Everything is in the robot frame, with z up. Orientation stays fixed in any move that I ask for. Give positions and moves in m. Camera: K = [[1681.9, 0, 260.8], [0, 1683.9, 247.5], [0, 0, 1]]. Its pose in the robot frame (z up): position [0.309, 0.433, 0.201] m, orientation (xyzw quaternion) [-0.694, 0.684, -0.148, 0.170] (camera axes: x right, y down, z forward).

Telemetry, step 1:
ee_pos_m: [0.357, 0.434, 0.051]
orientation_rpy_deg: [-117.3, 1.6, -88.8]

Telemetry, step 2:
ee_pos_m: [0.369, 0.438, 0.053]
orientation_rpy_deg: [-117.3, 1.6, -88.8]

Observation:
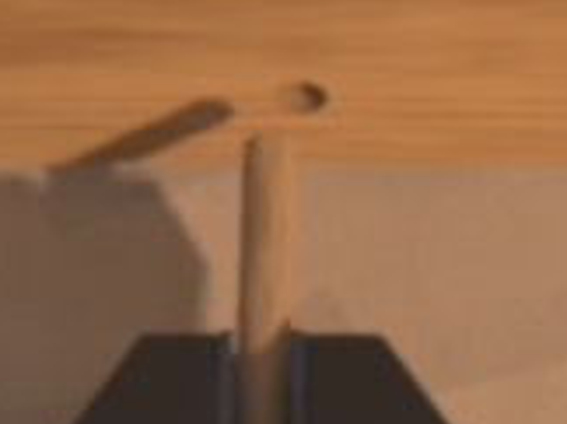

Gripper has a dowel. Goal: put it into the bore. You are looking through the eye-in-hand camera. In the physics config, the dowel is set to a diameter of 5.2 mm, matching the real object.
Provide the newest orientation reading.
[-117.3, 1.6, -88.8]

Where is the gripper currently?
[0.369, 0.438, 0.053]

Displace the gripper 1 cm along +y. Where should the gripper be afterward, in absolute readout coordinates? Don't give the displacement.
[0.369, 0.448, 0.053]
